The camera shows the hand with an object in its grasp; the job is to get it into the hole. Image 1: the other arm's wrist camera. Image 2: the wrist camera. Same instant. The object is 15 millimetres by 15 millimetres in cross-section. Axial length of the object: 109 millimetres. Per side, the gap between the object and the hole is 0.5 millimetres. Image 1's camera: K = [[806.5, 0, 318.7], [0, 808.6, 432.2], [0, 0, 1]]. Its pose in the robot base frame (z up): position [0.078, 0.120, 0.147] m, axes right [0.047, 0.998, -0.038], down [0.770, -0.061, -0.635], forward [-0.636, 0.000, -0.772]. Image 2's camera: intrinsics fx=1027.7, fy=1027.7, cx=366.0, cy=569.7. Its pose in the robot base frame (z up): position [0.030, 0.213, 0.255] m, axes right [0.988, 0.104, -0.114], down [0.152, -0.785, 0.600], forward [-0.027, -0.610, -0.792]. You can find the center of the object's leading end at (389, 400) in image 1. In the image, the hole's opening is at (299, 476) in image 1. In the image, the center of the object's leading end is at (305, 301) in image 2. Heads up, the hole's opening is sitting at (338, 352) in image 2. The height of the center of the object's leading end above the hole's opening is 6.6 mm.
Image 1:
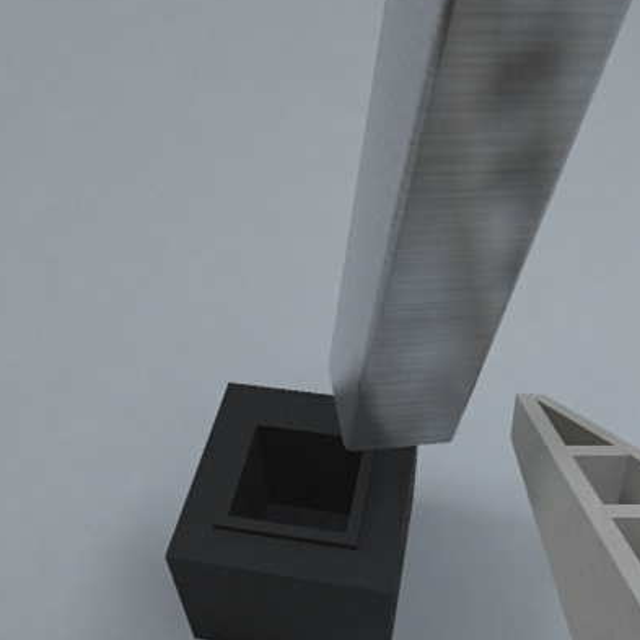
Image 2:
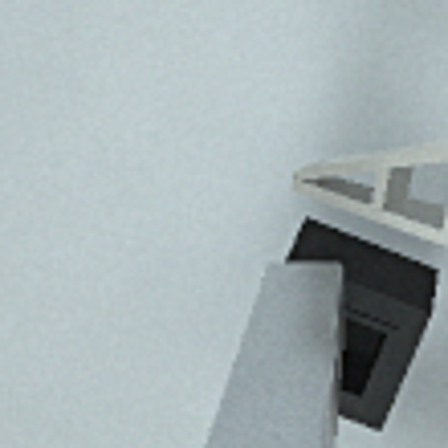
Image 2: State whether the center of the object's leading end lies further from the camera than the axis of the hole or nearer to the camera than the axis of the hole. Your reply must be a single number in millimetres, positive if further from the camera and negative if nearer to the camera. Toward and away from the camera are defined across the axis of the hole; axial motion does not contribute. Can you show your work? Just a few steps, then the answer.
Image 2: leading end at (305, 301), hole at (338, 352)
Image 1: leading end at (389, 400), hole at (299, 476)
Let g be the gap along the axis, d the offset away from image 2's camera, and s the offset to the right in image 2
s ≈ -9.7 mm
In image 2 it looks -7.3 mm out along the axis: 0.44 g + 0.89 d + 0.04 s = -7.3
In image 1 it looks 9.0 mm out along the axis: 0.6 g + 0.23 d - 0.77 s = 9.0
Solving: g = 6.8 mm, d = -11.1 mm
Answer: -11.1
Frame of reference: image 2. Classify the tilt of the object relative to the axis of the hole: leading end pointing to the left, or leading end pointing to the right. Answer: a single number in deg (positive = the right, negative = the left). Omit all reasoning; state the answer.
-4
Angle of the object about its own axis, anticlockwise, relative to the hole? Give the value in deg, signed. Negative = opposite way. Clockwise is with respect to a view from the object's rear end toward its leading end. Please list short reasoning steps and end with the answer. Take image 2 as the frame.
Across its leading end, its midline runs from (267, 302) to (343, 301)
Matched to the hole, that would run from (269, 288) to (341, 315)
So it's rolled about 21° anticlockwise
Answer: 21
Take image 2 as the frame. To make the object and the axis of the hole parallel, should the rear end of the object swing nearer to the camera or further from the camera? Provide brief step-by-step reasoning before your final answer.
Leading end at (305, 301)
50 mm back along its center line: (287, 394)
If it were straight, that would be at (254, 426)
The difference has a component of 39.5 px nearer to the camera
At about 5.56 px/mm, that's 39.5 / 5.56 = 7.1 mm
Its rear end leans asin(7.1 / 50) = 8° that way, so its leading end points further from the camera
Answer: further
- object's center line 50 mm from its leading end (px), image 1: (483, 52)
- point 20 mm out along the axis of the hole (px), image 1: (289, 375)
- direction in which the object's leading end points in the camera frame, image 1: [-0.09, 0.56, 0.82]
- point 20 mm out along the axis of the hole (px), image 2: (324, 397)
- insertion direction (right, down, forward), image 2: [0.11, -0.60, 0.79]
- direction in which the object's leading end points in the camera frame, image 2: [0.00, -0.51, 0.86]
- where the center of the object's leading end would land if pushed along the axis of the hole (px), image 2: (310, 288)
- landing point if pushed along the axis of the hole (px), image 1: (388, 431)
